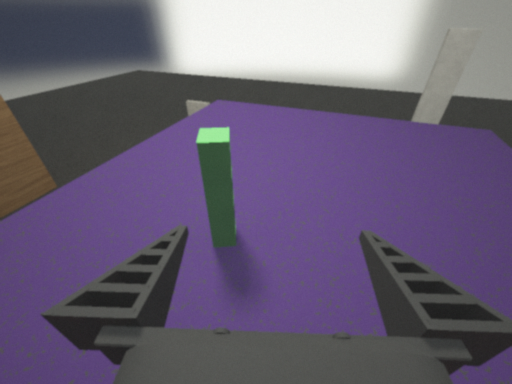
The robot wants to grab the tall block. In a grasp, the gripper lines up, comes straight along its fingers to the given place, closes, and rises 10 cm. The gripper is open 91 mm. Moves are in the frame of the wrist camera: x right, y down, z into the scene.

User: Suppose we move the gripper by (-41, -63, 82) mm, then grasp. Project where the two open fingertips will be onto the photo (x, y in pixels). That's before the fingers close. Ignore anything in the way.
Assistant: (168, 143) and (271, 145)

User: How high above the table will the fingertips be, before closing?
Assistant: 113 mm

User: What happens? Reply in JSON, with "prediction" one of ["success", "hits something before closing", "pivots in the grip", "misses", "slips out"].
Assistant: {"prediction": "success"}

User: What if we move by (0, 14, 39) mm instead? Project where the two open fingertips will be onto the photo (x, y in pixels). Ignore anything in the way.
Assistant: (204, 240) and (335, 244)

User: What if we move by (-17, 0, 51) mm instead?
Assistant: (185, 218) and (306, 221)
